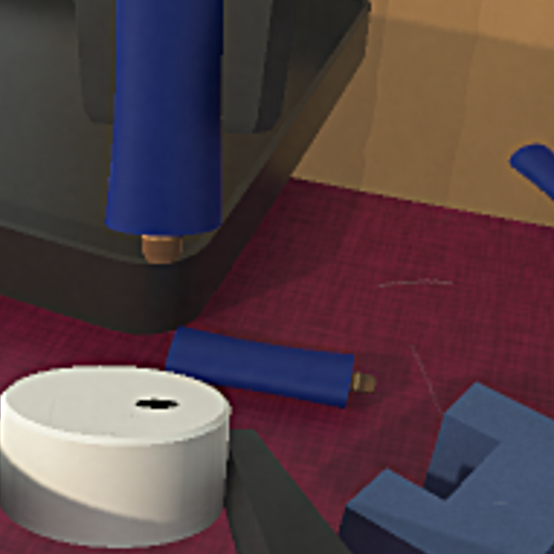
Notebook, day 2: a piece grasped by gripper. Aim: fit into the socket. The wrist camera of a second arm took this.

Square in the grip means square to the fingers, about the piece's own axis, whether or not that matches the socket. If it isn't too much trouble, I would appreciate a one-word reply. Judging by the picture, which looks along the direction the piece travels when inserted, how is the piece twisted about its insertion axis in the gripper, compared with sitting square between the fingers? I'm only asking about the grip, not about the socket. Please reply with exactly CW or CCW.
CCW
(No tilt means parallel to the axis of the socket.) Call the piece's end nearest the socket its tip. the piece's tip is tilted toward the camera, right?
no
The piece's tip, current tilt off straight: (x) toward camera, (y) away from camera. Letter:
y
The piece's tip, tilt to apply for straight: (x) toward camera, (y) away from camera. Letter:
x
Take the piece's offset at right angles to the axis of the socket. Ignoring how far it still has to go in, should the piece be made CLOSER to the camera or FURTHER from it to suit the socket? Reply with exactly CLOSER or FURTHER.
FURTHER
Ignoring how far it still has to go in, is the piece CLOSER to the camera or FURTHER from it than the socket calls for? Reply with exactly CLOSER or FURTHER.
CLOSER
